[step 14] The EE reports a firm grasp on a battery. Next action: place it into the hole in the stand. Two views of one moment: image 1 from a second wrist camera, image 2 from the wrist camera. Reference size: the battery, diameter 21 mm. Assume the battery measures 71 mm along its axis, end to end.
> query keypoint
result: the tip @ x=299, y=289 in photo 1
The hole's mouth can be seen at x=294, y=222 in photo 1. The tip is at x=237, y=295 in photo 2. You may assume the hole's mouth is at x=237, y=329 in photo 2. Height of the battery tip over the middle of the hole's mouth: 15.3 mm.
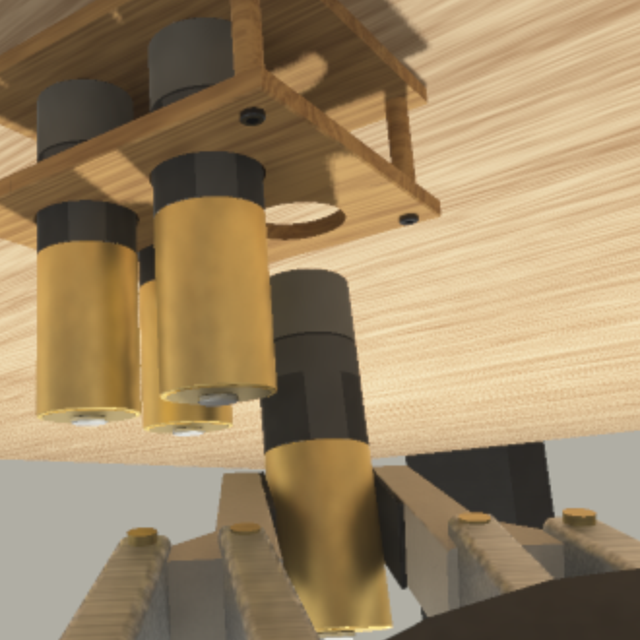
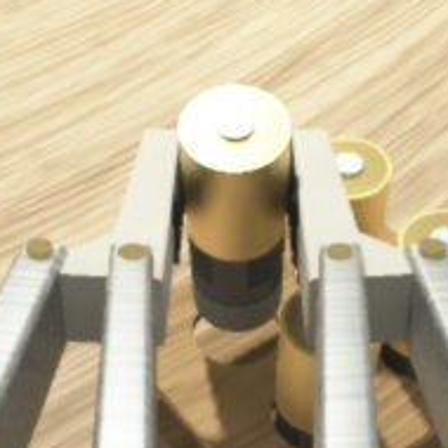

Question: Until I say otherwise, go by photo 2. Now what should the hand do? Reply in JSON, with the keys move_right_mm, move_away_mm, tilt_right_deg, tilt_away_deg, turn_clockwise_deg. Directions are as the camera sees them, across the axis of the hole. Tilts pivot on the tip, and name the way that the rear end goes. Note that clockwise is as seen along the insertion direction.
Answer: {"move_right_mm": -0.1, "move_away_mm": -0.1, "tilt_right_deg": 1, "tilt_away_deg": 9, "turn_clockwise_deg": 0}
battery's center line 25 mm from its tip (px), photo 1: x=311, y=399
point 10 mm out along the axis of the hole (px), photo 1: x=298, y=265
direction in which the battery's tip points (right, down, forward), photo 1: [-0.05, -0.92, 0.38]
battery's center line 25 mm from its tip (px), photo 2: x=236, y=245
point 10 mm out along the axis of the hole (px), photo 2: x=237, y=308
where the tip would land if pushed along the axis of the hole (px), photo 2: x=237, y=329
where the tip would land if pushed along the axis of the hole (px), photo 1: x=294, y=222
